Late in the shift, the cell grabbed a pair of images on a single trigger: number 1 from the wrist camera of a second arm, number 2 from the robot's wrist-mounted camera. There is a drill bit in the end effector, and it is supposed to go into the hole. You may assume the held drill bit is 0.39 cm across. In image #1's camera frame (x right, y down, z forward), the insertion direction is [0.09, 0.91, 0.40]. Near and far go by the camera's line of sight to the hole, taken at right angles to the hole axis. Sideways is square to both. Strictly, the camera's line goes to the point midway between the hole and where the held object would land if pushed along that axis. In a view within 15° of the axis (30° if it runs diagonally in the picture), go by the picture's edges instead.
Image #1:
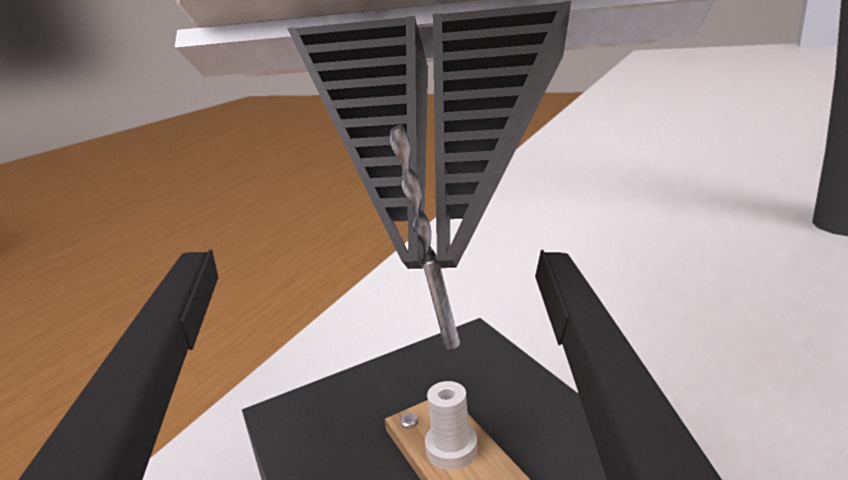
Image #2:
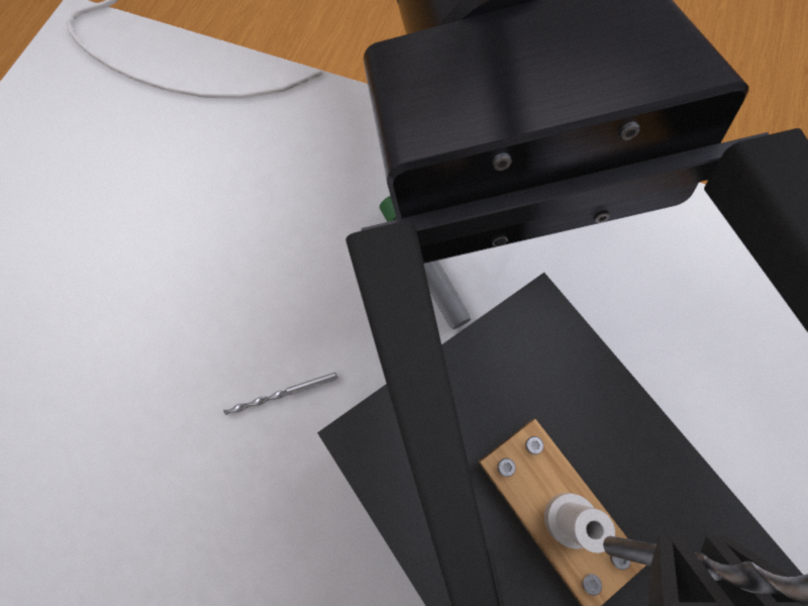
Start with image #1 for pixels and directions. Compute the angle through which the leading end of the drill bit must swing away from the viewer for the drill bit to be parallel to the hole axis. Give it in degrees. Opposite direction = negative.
-4

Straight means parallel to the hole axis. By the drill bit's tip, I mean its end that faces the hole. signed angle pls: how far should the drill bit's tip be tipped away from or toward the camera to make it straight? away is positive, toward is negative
-4°

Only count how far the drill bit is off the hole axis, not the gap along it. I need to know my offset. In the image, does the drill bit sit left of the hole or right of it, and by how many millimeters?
Right of it, 2.5 mm

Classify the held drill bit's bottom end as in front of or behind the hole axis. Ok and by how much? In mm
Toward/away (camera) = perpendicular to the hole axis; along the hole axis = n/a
behind, 0.3 mm

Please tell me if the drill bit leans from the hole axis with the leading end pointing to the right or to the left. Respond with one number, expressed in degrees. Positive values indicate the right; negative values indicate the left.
8

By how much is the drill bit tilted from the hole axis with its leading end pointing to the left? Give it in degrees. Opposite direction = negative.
-8
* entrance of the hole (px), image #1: (446,393)
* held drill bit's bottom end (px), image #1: (452,345)
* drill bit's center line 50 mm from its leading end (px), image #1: (402,153)
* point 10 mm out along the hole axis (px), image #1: (443,361)
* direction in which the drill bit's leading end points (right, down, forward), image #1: [0.22, 0.86, 0.45]
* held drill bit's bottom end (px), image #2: (610,545)
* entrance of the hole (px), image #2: (595,530)
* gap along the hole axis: 14.3 mm
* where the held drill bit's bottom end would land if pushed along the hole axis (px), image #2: (585,533)
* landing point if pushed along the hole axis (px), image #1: (456,392)

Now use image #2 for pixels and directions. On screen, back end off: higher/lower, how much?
Higher, 7°

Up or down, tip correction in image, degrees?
Up 7°
